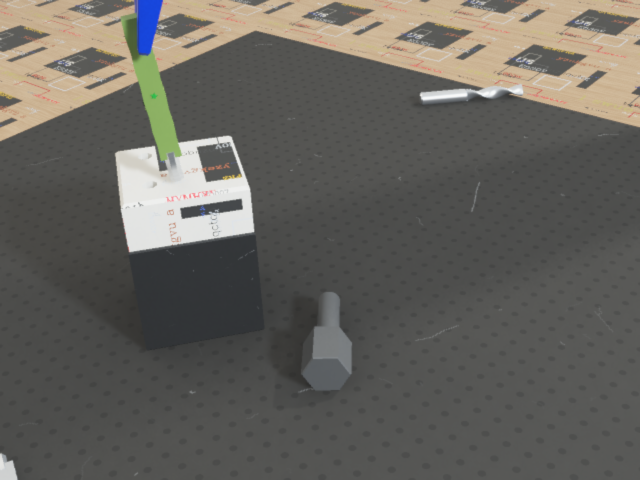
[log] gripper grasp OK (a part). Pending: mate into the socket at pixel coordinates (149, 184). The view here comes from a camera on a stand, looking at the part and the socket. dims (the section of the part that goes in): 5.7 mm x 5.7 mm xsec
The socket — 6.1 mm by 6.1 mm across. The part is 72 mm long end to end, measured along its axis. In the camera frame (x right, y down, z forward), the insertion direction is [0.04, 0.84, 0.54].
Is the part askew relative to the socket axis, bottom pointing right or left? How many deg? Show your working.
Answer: Bottom at [177, 177]
50 mm back along its center line: [147, 70]
If it were straight, that would be at [160, 64]
The difference has a component of 14.6 px left
At about 2.64 px/mm, that's 14.6 / 2.64 = 5.5 mm
Its rear end leans asin(5.5 / 50) = 6° that way, so its bottom points right
So: 6° right
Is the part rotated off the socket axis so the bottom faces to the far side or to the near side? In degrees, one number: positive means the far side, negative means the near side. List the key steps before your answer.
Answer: Bottom at [177, 177]
50 mm back along its center line: [147, 70]
If it were straight, that would be at [160, 64]
The difference has a component of 3.9 px to the near side
At about 0.96 px/mm, that's 3.9 / 0.96 = 4.1 mm
Its rear end leans asin(4.1 / 50) = 5° that way, so its bottom points to the far side
So: 5
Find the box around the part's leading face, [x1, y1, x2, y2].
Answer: [170, 173, 184, 181]
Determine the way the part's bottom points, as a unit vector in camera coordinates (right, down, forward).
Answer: [0.13, 0.77, 0.62]
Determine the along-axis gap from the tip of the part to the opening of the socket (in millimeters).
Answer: 2.5
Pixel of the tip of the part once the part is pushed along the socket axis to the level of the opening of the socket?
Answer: [178, 183]
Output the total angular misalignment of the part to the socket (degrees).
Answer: 8
